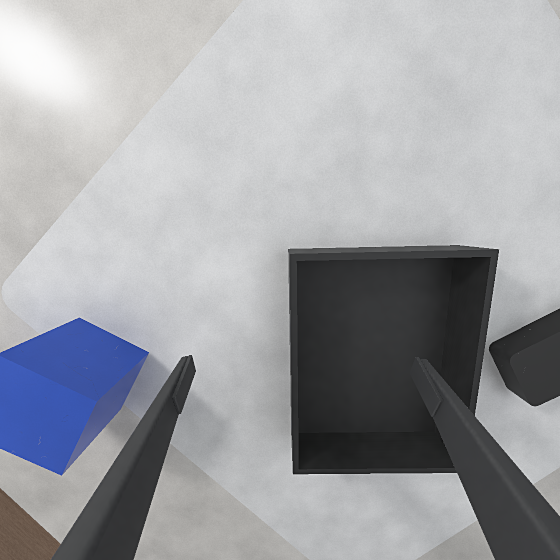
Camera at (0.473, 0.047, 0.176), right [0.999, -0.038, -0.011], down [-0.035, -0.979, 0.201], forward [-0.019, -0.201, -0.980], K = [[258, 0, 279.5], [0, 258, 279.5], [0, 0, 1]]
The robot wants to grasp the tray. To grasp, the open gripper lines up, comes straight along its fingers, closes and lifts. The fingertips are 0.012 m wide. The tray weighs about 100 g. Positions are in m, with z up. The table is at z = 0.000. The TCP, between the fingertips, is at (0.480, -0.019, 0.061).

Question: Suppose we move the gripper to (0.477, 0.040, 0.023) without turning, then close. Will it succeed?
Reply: No

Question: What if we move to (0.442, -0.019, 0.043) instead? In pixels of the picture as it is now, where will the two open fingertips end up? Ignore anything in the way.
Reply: (137, 348) and (327, 350)

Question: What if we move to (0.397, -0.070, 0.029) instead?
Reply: (92, 413) and (254, 415)
